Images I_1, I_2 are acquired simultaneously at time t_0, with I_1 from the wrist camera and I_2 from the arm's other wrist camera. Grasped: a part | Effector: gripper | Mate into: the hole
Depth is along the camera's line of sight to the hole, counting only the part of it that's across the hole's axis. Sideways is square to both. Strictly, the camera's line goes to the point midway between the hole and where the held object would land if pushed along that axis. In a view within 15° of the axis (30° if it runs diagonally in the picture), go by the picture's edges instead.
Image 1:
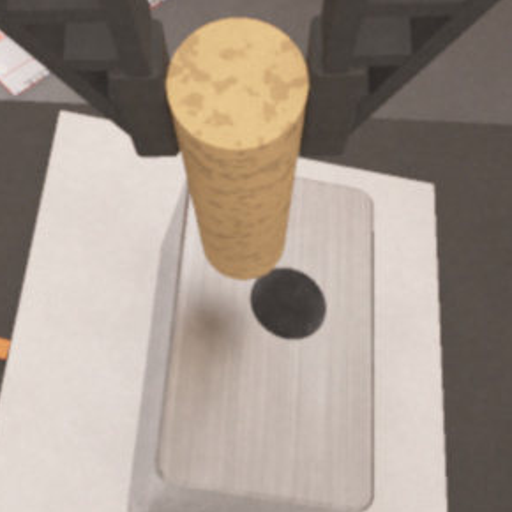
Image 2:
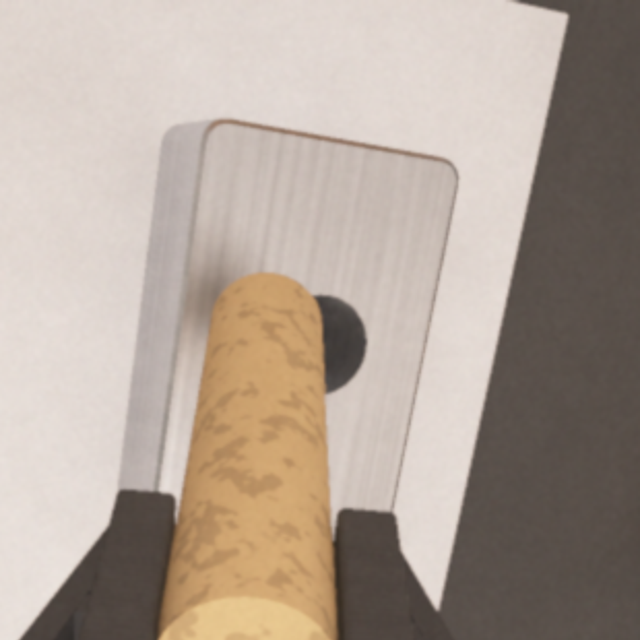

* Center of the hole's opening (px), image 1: (288, 302)
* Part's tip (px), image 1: (243, 239)
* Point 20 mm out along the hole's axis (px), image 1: (312, 268)
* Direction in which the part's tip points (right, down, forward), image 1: [0.06, 0.26, 0.96]
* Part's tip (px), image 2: (266, 325)
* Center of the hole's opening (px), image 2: (319, 345)
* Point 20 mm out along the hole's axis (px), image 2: (350, 363)
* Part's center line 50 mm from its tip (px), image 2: (258, 460)
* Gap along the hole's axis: 19.6 mm
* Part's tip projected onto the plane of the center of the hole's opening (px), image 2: (241, 311)
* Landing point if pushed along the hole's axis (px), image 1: (224, 274)
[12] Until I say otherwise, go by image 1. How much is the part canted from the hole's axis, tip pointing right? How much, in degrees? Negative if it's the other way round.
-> 5.1
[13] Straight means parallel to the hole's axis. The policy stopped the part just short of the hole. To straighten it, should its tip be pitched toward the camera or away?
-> Its tip should be pitched toward the camera.
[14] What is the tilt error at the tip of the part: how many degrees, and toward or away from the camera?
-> 20.4° away from the camera
